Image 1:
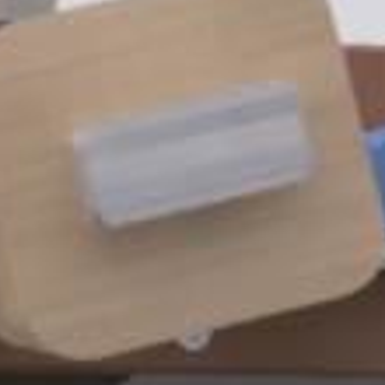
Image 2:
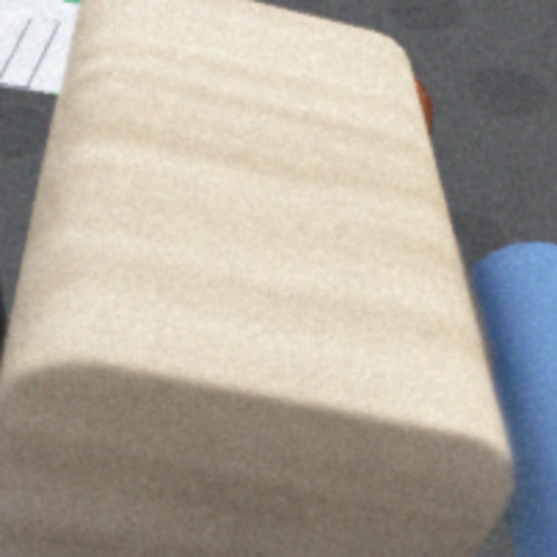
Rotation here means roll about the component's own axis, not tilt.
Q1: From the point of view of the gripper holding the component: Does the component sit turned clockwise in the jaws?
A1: yes
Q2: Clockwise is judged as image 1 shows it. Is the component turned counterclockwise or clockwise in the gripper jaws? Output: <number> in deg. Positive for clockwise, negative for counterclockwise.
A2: -15
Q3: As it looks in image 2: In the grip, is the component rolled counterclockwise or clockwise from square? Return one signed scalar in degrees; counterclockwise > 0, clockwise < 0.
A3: -15
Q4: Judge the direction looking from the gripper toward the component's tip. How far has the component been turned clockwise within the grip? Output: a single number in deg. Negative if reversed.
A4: +15
